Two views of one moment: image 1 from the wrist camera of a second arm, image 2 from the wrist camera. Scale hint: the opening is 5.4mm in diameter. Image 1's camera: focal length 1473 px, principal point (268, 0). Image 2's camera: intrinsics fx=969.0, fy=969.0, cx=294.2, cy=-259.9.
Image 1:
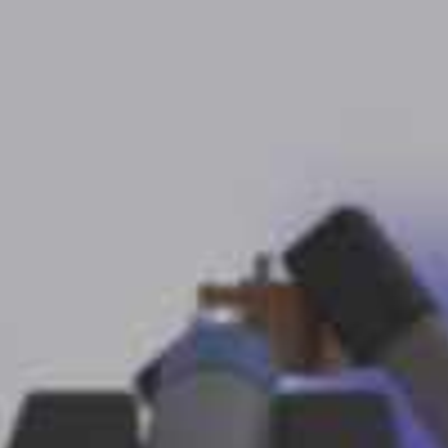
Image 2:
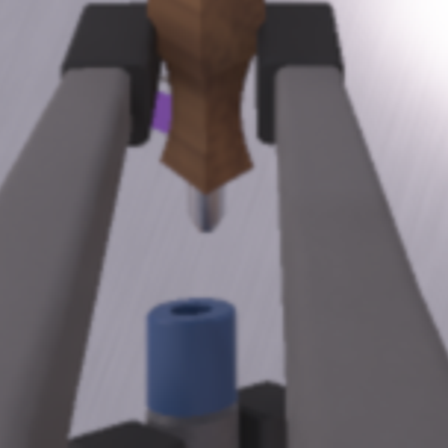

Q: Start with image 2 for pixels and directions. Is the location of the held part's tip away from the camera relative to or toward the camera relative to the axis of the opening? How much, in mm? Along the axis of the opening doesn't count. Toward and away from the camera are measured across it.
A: 2.1 mm away
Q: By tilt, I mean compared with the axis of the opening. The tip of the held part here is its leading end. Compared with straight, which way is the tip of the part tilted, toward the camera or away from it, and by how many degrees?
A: Away from the camera, 27°
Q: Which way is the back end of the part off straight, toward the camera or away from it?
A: Toward the camera, by 27°.
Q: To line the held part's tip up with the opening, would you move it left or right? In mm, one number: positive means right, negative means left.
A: -2.0
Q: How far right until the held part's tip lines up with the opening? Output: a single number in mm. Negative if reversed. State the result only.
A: -2.0
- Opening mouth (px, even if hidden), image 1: (222, 374)
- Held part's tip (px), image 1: (200, 331)
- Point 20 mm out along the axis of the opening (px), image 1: (236, 294)
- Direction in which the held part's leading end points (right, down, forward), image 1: [-0.32, -0.19, -0.93]
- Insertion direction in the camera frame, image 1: [-0.05, 0.18, -0.98]
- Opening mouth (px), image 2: (191, 308)
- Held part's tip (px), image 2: (206, 226)
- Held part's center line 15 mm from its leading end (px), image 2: (206, 121)
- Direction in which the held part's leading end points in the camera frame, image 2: [-0.01, 0.98, 0.18]
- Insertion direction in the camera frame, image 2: [0.04, 0.96, -0.29]
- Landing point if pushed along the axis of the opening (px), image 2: (207, 303)
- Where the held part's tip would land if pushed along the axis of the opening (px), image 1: (191, 370)
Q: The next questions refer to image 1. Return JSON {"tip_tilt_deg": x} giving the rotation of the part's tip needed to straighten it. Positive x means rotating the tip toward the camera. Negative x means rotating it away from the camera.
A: {"tip_tilt_deg": -19}
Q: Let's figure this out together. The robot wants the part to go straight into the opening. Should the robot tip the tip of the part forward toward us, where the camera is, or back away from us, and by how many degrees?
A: Back away from us, 19 degrees.
